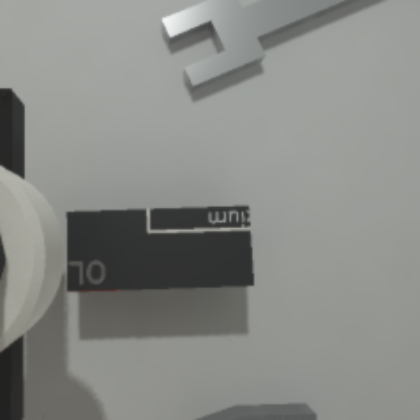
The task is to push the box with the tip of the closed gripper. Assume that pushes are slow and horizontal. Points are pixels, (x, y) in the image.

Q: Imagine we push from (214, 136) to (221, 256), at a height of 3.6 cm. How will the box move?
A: It slides, and turns clockwise by about 30° (seen from above).
